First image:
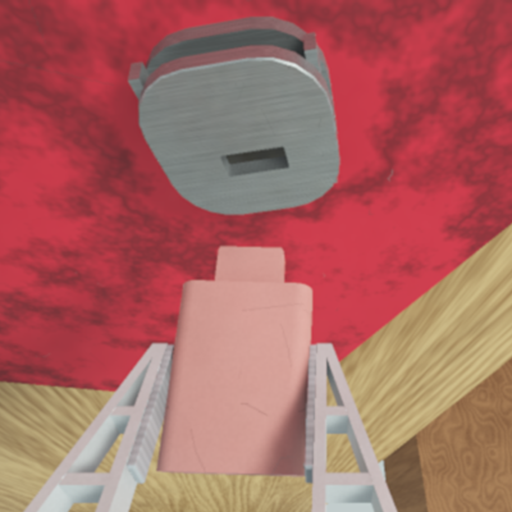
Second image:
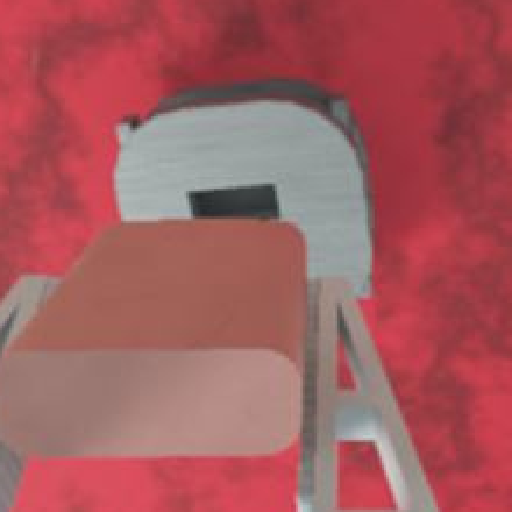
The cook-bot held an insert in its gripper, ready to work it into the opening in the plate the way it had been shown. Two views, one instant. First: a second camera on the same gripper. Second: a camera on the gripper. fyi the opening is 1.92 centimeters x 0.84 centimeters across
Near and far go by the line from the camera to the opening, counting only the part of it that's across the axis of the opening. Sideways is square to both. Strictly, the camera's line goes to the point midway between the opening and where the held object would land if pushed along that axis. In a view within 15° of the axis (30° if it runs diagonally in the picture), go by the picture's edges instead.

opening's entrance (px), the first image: [255, 162]
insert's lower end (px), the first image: [253, 252]
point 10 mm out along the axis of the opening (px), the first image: [255, 187]
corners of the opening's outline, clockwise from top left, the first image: [219, 156], [283, 146], [289, 167], [228, 176]
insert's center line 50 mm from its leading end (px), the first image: [236, 432]
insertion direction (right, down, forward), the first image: [-0.07, -0.88, 0.46]
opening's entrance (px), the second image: [233, 205]
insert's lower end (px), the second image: [210, 236]
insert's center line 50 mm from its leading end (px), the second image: [162, 364]
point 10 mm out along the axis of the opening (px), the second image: [224, 225]
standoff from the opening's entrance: 28.4 mm
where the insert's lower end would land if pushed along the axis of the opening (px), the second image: [238, 176]
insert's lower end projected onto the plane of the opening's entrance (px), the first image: [253, 178]

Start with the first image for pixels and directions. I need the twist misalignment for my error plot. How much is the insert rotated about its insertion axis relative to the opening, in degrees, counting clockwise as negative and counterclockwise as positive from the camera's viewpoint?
-7°

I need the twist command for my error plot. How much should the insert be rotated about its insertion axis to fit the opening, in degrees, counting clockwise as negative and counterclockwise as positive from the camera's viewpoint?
7°

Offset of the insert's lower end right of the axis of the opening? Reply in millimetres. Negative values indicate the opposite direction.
-0.4

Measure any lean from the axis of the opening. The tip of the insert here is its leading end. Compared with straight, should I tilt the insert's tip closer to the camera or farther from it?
Farther from the camera.

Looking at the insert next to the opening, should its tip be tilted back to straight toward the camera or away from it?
Its tip should be tilted back away from the camera.

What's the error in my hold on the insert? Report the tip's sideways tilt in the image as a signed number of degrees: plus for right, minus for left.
4°

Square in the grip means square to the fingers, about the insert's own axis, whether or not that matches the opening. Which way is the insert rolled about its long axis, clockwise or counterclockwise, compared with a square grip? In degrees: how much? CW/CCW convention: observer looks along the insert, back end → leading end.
0°

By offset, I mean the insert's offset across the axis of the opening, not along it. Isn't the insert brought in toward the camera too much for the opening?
No

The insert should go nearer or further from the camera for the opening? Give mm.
Nearer, 6.8 mm.
